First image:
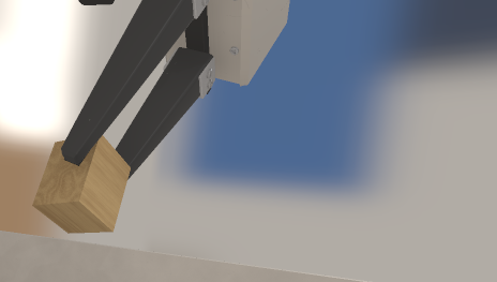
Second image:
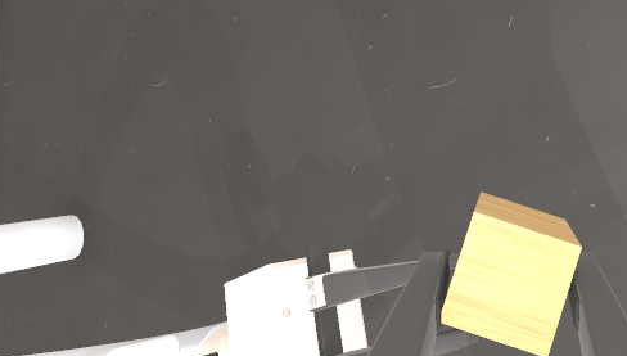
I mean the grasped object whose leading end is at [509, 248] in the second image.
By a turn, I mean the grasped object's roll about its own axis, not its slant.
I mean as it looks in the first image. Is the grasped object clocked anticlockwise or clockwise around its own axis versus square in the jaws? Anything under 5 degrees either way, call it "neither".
Anticlockwise
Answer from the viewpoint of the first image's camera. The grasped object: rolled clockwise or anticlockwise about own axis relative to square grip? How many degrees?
Anticlockwise, 18 degrees
